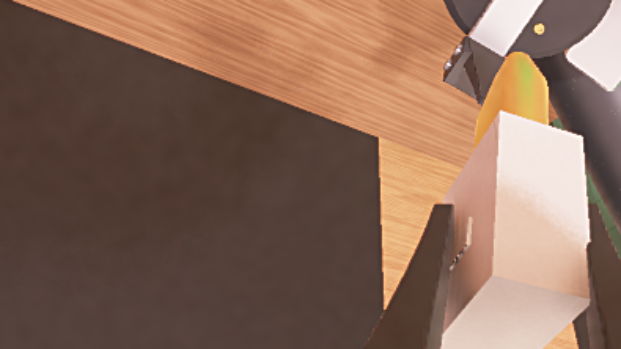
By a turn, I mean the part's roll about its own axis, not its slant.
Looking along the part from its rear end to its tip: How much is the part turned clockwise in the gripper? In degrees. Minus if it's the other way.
24.2
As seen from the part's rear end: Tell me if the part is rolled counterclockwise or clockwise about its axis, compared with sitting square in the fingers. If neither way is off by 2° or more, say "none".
clockwise
